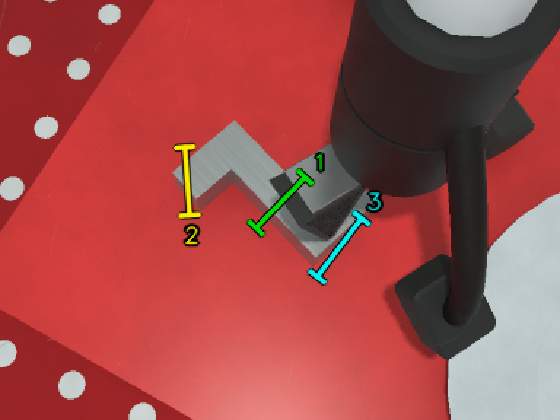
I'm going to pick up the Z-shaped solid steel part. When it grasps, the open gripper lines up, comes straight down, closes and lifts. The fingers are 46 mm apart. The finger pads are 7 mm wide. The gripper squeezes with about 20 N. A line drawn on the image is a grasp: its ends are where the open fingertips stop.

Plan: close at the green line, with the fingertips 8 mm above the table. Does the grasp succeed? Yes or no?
Yes
